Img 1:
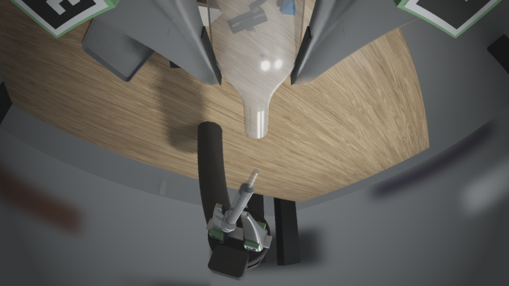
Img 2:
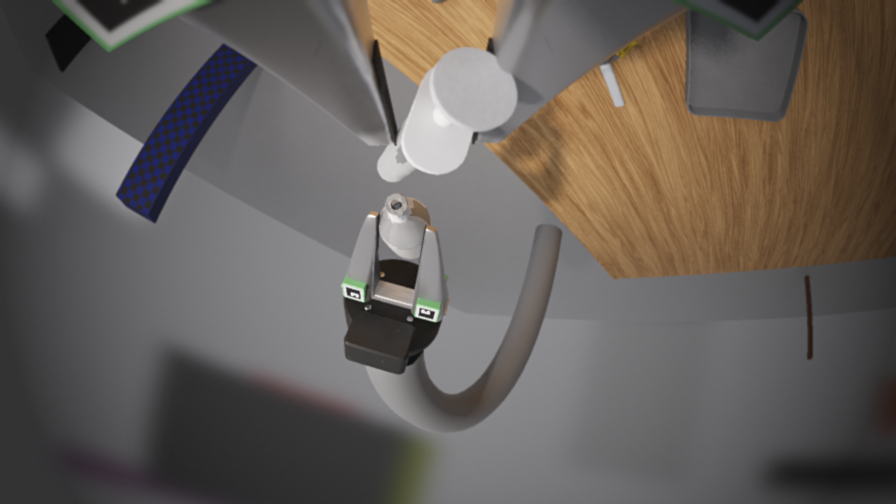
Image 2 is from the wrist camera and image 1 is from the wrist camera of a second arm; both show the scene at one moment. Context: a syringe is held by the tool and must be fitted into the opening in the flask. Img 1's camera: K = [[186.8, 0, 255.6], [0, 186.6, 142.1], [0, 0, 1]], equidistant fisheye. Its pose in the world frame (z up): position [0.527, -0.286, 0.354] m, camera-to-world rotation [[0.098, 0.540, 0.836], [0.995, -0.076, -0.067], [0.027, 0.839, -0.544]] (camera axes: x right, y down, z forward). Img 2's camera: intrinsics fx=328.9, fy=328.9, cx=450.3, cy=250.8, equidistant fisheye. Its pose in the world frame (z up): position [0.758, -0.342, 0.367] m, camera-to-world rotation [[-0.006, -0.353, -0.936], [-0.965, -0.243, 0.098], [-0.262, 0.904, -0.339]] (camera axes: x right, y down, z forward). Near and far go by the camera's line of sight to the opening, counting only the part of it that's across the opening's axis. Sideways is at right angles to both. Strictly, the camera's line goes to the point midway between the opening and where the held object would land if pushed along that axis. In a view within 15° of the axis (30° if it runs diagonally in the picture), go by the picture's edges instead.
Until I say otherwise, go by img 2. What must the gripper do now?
Tilt the syringe's tail end 11° to the left and 19° further from the camera, pivoting on its tip. Move the syringe 0.9 mm to the left and 1.6 mm nearer to the camera. Then guide it straight in.
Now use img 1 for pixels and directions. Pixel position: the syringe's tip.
(256, 170)
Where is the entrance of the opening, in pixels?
(256, 131)
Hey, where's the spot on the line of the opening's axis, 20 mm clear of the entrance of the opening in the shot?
(256, 155)
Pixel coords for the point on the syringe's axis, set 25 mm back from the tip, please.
(245, 191)
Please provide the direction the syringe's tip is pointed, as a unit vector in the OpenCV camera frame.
[0.34, -0.75, -0.57]
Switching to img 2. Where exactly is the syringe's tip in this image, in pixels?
(385, 174)
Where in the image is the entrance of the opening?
(396, 204)
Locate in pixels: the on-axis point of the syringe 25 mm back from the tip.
(395, 163)
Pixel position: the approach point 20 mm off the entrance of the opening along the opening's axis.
(391, 192)
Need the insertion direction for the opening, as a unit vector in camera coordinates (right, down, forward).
[-0.04, 0.14, 0.99]
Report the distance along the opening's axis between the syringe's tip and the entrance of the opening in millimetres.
38.9 mm
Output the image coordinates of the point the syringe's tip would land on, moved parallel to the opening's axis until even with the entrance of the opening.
(396, 200)
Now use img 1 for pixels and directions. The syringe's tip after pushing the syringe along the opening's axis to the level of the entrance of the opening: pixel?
(256, 129)
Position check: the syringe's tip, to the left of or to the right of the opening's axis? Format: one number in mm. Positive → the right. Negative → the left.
0.3
